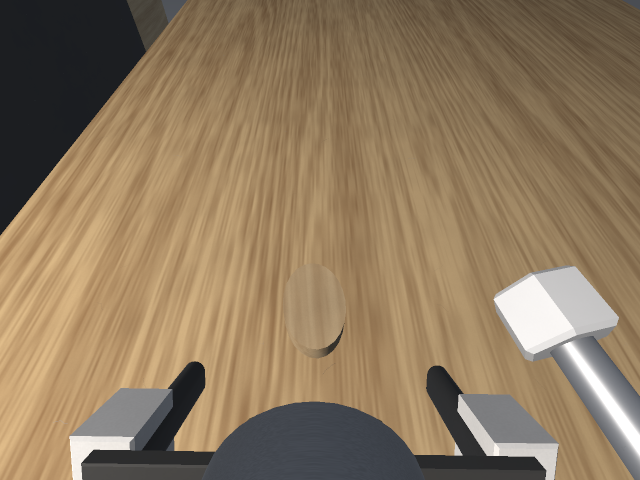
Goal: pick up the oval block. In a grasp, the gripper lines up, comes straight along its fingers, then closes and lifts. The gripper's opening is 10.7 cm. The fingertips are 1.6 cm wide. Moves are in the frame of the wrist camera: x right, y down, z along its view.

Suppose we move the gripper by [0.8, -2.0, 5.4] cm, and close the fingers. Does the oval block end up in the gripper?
Yes
